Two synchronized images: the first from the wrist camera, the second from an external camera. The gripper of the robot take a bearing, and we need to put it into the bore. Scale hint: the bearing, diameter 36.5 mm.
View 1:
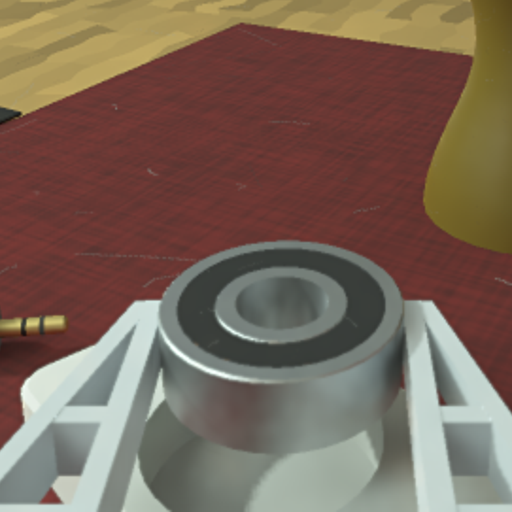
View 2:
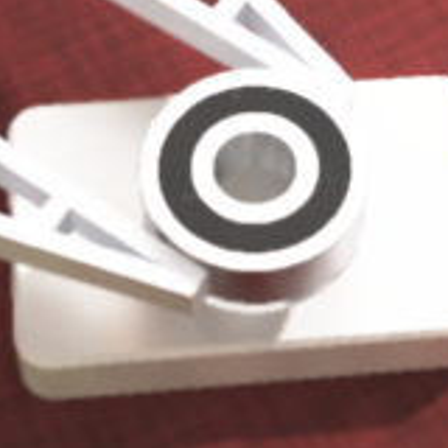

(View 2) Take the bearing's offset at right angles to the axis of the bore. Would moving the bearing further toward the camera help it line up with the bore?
No
